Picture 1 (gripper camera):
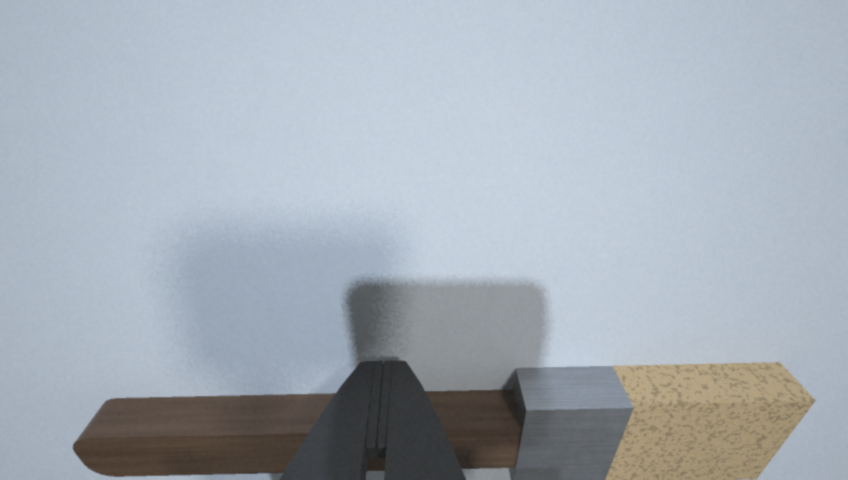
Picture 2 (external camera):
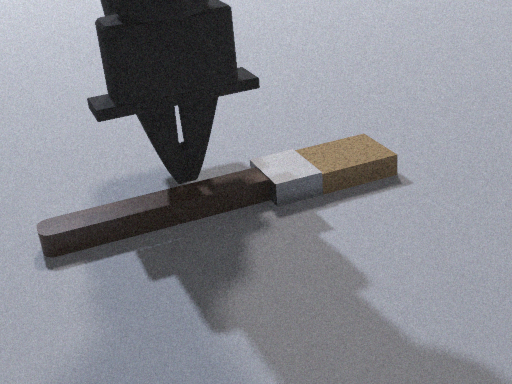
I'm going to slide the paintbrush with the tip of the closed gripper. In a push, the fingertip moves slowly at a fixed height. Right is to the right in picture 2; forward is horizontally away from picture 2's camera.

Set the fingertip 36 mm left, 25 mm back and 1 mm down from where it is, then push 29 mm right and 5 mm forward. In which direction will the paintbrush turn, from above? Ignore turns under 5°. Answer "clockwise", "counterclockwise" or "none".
none
